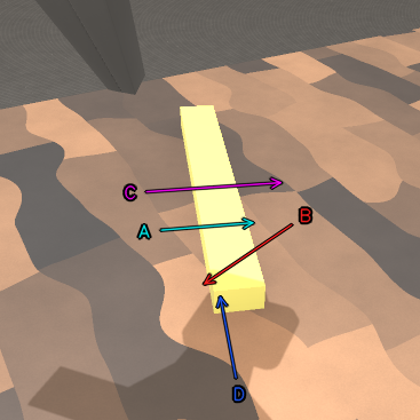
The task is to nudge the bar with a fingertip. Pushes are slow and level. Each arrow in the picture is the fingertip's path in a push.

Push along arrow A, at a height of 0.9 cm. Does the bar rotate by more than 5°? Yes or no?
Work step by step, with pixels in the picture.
The push goes from (161, 230) to (252, 222).
In the picture, it goes mostly right.
The center of mass is at (213, 186).
The push's line passes below the center of mass.
Pushing right, below the center of mass, turns it counterclockwise.
Answer: Yes
